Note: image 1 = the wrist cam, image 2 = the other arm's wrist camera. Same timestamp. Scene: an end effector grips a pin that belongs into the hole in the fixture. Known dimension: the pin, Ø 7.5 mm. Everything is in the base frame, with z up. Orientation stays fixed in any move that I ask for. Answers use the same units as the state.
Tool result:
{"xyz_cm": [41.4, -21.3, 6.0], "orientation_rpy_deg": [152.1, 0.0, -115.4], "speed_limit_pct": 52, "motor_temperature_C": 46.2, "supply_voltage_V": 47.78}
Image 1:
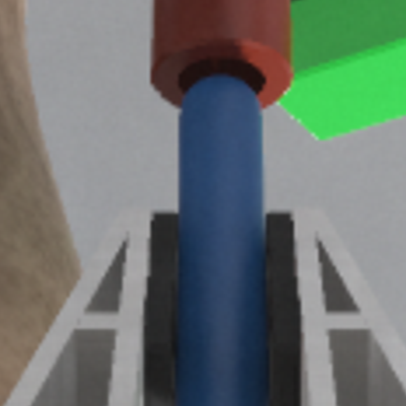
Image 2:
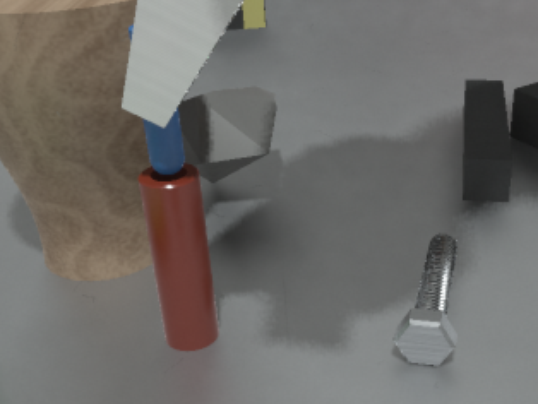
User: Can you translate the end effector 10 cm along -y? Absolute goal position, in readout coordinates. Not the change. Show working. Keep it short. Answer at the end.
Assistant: Now at [41.4, -21.3, 6.0]
Move by [0.0, -10.0, 0.0]
x: 41.4 + 0.0 = 41.4
y: -21.3 - 10.0 = -31.3
z: 6.0 + 0.0 = 6.0
Answer: [41.4, -31.3, 6.0]
